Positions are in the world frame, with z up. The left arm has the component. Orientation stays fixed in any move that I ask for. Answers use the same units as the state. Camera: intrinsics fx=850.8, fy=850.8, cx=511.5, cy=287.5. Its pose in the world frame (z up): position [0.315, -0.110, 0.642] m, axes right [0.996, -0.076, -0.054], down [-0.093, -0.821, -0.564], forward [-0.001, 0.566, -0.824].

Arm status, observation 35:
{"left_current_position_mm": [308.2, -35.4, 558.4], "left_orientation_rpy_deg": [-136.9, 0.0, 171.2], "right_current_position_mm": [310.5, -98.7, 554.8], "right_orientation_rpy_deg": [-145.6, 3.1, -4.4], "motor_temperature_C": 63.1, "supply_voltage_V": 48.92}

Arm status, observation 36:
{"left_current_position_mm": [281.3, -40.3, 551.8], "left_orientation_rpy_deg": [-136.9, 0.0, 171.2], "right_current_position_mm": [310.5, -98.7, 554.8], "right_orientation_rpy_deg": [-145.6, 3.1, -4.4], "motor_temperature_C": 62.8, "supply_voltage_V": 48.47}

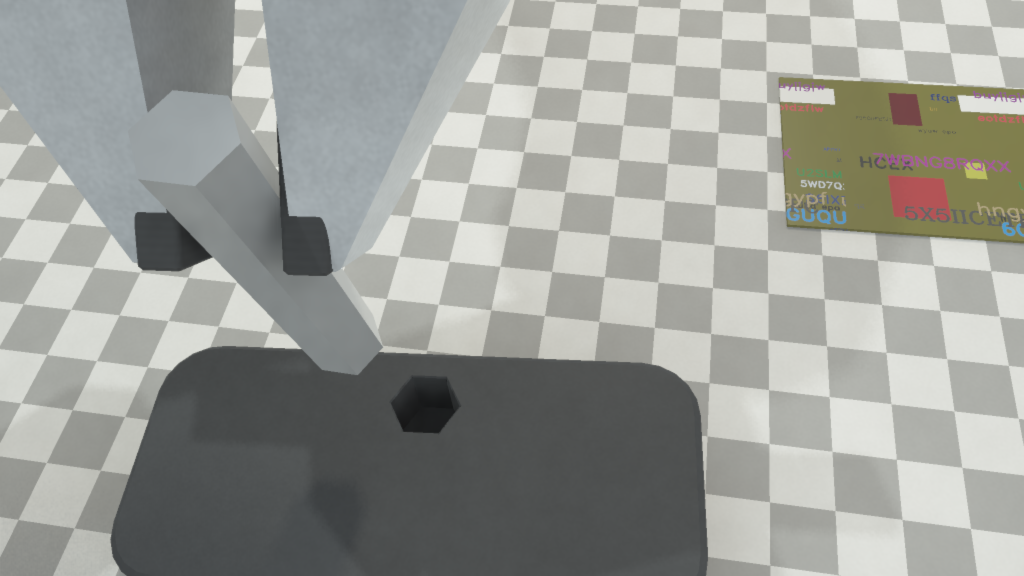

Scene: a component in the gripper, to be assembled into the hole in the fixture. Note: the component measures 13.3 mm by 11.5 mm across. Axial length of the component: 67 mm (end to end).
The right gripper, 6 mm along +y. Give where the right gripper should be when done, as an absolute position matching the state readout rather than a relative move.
[310.5, -92.7, 554.8]
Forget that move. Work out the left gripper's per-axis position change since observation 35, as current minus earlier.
[-26.9, -4.9, -6.6]
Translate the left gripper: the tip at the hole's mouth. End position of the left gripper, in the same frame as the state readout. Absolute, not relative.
[292.0, -42.3, 528.8]
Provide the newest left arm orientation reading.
[-136.9, 0.0, 171.2]
